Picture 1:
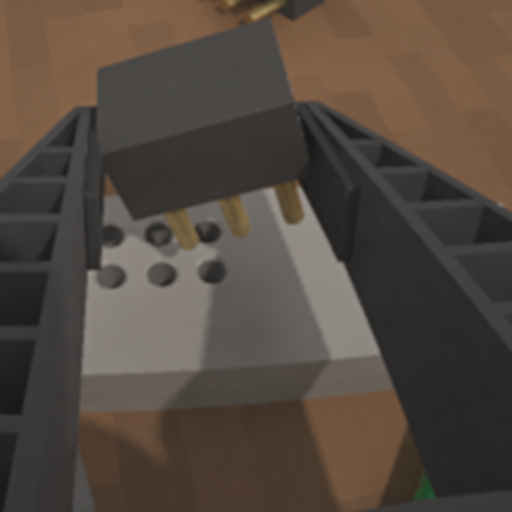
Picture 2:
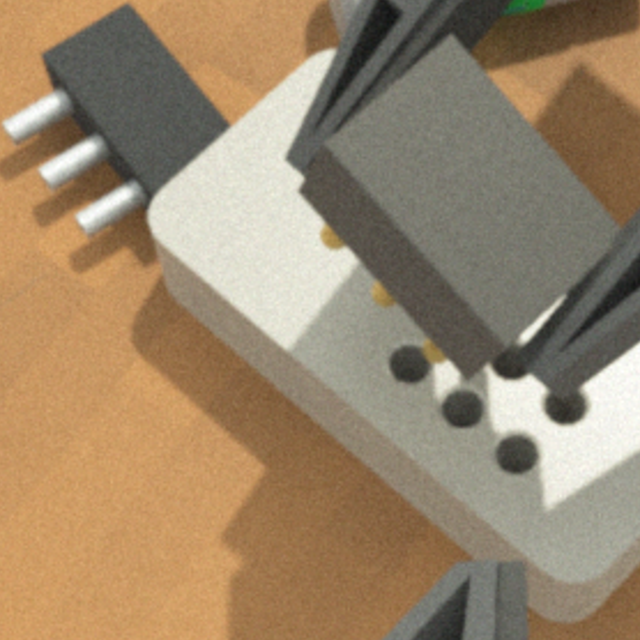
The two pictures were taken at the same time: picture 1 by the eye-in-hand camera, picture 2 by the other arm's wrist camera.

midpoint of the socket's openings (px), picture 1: (160, 252)
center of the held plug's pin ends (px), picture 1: (238, 208)
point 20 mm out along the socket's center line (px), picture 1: (162, 198)
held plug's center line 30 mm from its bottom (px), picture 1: (201, 117)
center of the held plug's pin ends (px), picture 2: (412, 269)
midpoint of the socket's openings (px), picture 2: (487, 383)
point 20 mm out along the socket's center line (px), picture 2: (491, 325)
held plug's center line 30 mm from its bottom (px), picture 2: (460, 212)
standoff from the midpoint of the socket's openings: 15.9 mm
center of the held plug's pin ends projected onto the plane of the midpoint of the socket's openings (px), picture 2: (413, 317)
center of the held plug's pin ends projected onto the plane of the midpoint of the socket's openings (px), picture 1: (231, 250)
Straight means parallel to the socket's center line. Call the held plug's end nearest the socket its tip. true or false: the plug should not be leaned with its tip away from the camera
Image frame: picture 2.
true
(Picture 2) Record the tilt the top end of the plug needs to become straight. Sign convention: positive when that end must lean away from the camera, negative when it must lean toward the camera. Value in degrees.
13°
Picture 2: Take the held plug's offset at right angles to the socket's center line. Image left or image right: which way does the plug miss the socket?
Image left
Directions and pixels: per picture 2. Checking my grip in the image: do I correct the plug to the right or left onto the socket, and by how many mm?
Right, 12.7 mm
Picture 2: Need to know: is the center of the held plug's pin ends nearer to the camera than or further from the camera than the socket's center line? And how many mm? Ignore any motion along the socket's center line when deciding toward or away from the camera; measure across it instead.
further, 11.8 mm
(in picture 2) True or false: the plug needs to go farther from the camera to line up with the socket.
False
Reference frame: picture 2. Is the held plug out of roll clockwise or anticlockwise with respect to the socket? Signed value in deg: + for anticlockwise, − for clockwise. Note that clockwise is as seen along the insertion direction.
-1
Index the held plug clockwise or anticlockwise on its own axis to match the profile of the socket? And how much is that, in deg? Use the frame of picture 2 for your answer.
anticlockwise, 1°
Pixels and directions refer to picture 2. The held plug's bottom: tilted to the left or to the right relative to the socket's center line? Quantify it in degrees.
left, 14°
